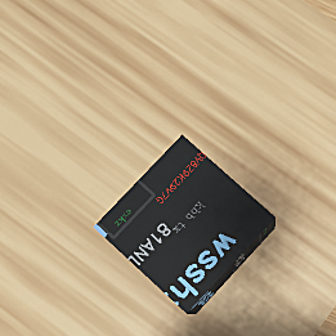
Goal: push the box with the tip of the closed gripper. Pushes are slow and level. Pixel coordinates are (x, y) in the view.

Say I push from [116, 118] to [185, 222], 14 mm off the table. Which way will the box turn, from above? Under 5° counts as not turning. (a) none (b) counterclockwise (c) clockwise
a

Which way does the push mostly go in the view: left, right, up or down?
down
